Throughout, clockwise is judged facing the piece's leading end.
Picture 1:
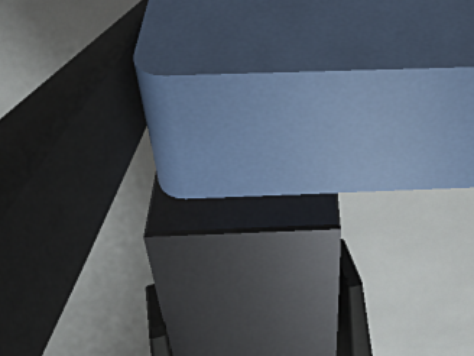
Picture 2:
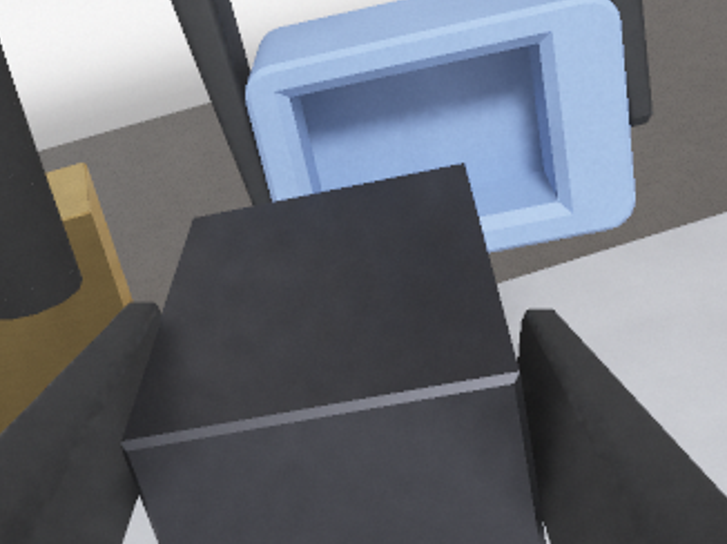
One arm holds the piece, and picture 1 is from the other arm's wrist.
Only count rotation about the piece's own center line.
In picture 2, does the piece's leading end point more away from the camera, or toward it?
away
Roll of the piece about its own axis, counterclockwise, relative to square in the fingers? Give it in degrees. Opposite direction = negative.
-13.1
